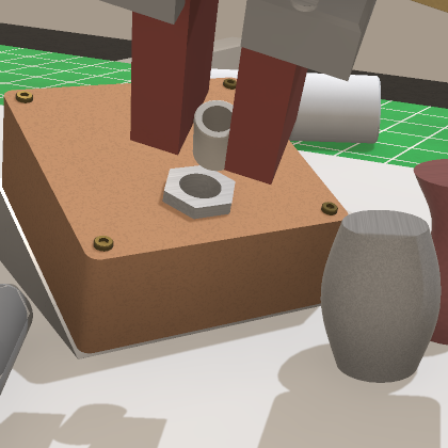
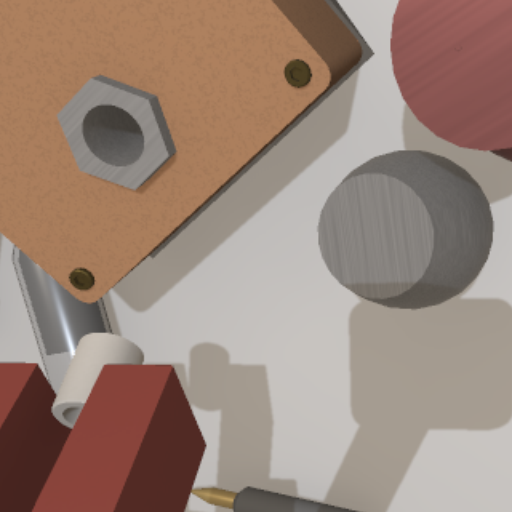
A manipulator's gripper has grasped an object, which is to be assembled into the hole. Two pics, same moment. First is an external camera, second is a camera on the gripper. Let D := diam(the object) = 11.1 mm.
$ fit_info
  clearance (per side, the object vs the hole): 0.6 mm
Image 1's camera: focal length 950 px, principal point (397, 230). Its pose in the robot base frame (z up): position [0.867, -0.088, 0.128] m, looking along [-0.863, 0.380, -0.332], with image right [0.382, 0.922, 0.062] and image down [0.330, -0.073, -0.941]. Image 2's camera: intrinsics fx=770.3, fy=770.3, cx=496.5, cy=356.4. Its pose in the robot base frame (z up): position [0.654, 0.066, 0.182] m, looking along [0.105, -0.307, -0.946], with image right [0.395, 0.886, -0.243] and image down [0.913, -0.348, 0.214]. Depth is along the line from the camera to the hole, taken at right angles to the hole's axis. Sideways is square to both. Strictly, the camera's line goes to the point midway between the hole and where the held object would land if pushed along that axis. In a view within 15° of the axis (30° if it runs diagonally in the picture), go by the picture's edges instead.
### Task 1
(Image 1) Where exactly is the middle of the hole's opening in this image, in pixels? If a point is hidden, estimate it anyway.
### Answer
(200, 185)

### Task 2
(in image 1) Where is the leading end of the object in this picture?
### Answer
(215, 151)

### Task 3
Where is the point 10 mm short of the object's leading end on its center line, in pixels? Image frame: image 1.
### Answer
(217, 129)

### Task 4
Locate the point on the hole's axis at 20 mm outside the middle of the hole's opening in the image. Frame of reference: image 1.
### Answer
(210, 128)

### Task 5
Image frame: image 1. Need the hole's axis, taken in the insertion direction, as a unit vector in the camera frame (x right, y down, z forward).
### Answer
[-0.26, 0.78, 0.57]

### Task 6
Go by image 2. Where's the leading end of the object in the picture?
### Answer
(112, 351)

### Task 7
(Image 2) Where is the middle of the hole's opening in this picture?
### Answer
(113, 136)

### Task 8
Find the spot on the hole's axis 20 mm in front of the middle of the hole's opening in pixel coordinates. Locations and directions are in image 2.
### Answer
(61, 162)

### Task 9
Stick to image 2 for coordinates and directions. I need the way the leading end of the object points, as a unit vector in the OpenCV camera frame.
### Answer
[0.01, -0.80, 0.59]

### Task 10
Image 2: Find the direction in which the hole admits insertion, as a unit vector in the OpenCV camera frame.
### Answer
[0.03, -0.48, 0.88]

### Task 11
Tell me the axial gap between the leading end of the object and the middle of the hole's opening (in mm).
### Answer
33.6

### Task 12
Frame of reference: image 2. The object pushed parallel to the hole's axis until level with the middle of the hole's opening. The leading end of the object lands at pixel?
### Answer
(182, 278)

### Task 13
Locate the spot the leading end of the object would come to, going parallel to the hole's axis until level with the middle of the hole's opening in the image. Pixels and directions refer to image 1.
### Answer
(197, 255)

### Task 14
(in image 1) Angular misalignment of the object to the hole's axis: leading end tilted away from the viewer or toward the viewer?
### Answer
Away

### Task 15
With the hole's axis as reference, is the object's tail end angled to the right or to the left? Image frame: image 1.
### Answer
Left

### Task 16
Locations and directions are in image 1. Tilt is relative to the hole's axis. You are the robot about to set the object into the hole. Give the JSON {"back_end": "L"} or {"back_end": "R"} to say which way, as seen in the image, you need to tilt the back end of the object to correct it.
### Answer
{"back_end": "R"}

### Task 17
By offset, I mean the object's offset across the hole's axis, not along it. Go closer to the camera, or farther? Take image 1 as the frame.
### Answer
Farther.

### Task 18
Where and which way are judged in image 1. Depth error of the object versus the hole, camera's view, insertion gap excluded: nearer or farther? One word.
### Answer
nearer
